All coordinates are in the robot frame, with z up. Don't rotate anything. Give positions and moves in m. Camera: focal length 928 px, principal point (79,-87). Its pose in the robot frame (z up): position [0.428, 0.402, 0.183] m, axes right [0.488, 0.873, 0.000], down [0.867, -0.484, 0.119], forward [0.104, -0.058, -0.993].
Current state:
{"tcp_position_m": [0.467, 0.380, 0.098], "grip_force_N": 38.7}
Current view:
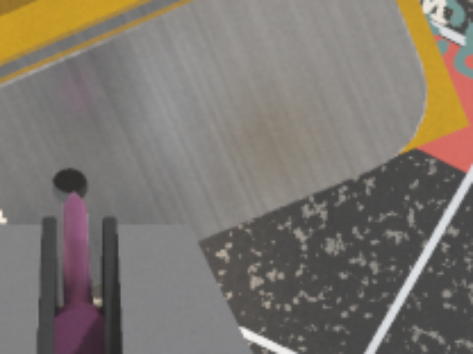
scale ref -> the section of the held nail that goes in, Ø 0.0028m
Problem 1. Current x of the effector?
0.467
